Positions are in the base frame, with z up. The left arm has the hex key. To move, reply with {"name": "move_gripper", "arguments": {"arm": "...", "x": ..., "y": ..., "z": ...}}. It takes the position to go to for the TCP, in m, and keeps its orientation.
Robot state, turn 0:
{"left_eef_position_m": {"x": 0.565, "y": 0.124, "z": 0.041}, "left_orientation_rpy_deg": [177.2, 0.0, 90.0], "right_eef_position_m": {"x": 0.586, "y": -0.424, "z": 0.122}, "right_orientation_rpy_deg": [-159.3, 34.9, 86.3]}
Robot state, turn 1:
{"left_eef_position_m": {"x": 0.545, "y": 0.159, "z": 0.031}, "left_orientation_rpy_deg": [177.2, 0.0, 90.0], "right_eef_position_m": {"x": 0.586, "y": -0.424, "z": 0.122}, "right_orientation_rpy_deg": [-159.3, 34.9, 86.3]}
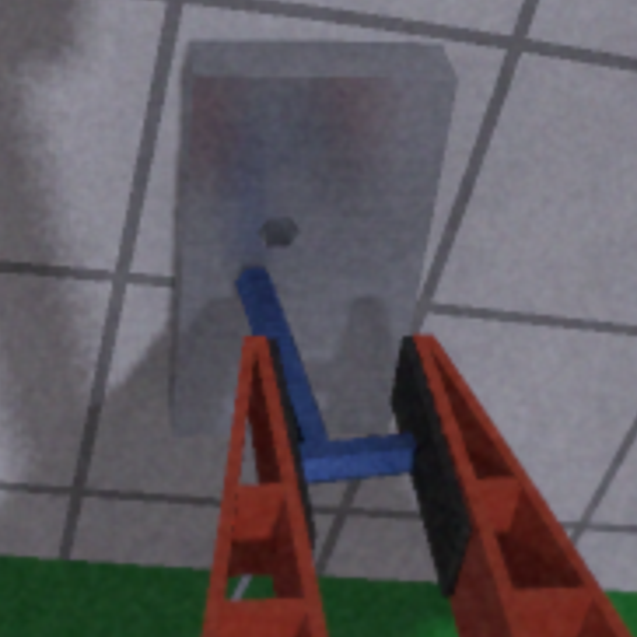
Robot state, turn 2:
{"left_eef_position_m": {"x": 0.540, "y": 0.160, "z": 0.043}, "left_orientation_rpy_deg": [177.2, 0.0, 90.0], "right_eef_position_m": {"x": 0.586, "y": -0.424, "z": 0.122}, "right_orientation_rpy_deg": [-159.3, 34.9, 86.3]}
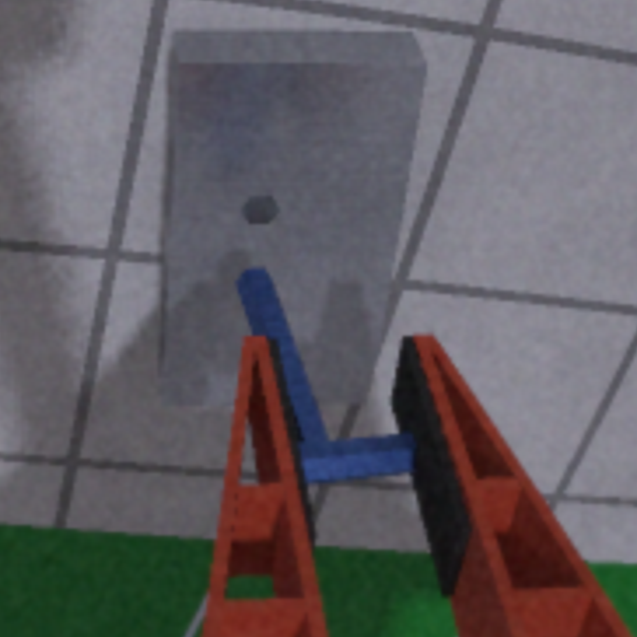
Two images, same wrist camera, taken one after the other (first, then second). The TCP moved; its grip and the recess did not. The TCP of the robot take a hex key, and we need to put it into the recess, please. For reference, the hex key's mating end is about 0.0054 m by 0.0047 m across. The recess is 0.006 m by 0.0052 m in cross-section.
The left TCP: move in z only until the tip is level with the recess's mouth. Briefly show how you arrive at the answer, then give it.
Now at {"x": 0.540, "y": 0.160, "z": 0.043}
Move by {"x": 0.000, "y": 0.000, "z": -0.013}
x: 0.540 + 0.000 = 0.540
y: 0.160 + 0.000 = 0.160
z: 0.043 - 0.013 = 0.030
So: {"name": "move_gripper", "arguments": {"arm": "left", "x": 0.540, "y": 0.160, "z": 0.030}}
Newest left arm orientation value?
[177.2, 0.0, 90.0]
